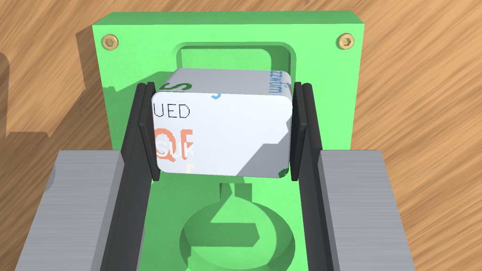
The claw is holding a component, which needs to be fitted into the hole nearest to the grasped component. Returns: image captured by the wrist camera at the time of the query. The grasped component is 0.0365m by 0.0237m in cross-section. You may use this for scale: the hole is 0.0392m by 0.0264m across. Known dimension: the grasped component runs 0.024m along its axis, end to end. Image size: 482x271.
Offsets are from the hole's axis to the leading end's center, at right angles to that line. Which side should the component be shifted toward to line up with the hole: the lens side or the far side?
the lens side
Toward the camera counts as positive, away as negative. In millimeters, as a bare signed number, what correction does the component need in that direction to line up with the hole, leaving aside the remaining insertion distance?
1.2
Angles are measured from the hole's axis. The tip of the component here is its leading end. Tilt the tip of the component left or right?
Left
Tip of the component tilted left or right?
Right
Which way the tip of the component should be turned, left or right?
It should be turned to the left.
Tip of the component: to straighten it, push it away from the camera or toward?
Toward
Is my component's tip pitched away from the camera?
Yes.
